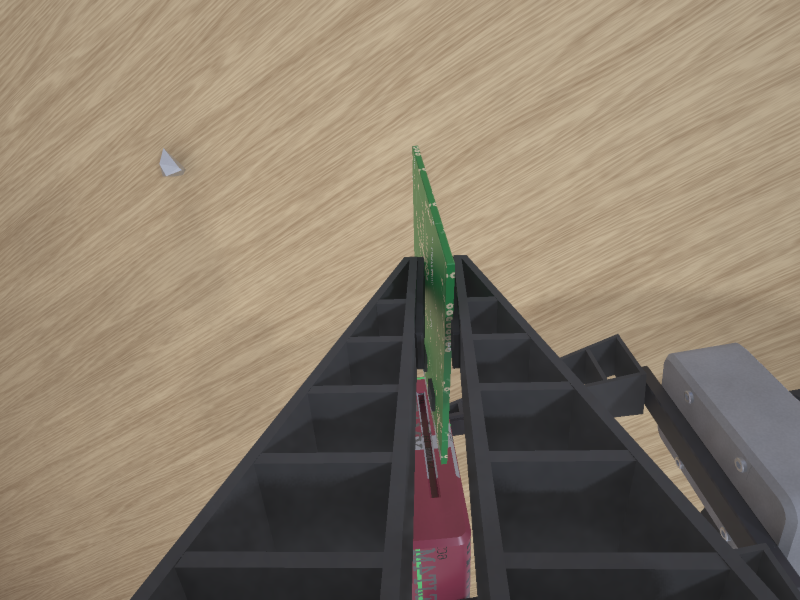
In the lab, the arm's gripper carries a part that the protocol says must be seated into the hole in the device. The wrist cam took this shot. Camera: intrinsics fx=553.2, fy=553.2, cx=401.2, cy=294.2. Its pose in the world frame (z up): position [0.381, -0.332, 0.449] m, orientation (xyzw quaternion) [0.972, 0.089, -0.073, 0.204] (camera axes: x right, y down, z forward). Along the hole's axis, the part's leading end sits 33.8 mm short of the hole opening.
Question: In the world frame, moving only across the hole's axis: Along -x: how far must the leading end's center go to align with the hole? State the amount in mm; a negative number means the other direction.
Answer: +3.9
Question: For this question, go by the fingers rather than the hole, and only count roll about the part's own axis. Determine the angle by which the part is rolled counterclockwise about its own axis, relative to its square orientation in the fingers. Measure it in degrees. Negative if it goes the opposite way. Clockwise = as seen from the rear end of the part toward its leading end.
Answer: +8.4
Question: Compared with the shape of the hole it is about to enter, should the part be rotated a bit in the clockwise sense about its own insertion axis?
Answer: Yes
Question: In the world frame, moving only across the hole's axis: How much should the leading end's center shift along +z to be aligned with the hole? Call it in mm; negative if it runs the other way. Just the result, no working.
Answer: -14.0
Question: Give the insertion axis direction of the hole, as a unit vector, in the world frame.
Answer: [0.17, -0.97, -0.14]
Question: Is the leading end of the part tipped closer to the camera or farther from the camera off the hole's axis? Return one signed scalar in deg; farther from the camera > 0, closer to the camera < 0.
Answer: +10.5
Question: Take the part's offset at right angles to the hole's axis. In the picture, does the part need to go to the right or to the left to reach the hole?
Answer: It needs to go to the left.
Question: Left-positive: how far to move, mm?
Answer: 1.4 mm
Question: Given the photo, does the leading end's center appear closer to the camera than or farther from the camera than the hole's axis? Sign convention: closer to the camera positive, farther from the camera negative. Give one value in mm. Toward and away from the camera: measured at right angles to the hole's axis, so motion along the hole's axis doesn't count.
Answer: +14.5
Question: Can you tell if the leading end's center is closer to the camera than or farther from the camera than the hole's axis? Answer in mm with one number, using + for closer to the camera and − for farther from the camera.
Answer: +14.5
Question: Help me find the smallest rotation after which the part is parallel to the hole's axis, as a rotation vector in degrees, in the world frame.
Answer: [-10, -2, 3]
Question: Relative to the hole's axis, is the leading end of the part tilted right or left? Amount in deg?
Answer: 1.3° left
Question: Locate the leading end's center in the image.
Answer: (429, 392)
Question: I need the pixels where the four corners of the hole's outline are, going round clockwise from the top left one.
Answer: (417, 392), (423, 391), (439, 496), (431, 496)
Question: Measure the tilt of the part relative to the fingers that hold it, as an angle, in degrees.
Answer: 77.8
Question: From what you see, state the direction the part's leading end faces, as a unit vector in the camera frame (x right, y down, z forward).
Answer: [0.03, 0.75, 0.66]
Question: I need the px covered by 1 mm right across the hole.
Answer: 2.8
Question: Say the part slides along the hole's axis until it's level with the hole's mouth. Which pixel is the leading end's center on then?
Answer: (432, 470)
